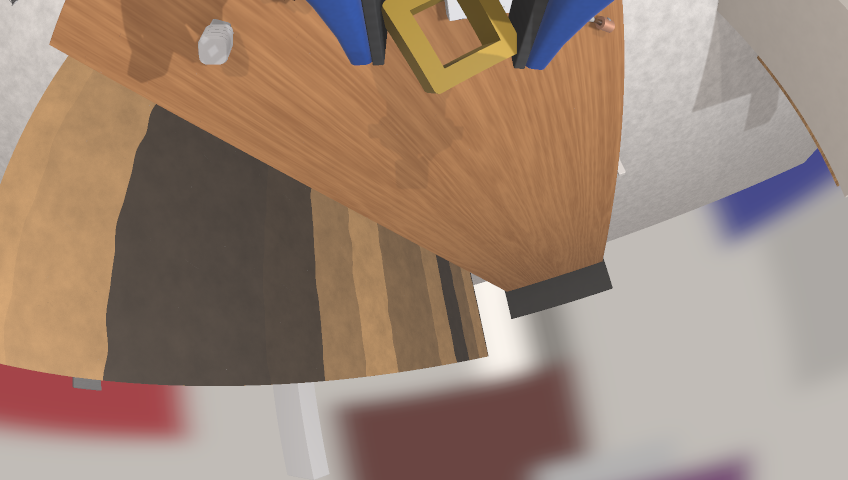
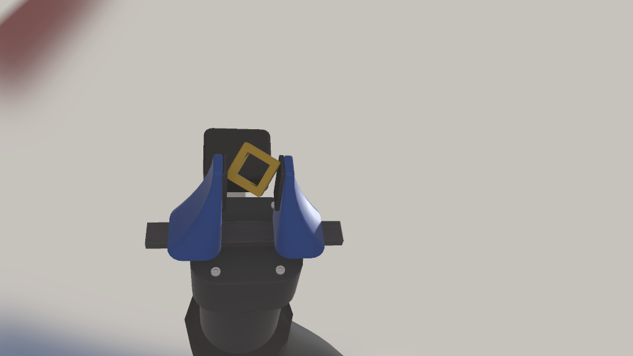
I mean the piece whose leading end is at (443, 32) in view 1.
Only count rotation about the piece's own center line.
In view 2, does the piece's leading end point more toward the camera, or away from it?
Toward

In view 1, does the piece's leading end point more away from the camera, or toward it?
Away

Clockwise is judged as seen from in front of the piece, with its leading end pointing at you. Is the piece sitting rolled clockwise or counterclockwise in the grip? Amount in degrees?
30.2° clockwise

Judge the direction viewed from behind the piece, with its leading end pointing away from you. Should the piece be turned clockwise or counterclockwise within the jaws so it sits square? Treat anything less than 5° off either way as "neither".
Clockwise
